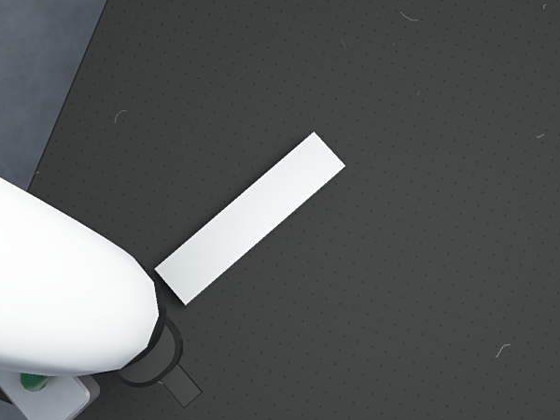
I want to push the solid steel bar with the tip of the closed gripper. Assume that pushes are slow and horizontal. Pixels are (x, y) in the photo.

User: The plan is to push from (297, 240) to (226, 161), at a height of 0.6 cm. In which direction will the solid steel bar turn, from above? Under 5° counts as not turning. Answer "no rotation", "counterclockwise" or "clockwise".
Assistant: counterclockwise
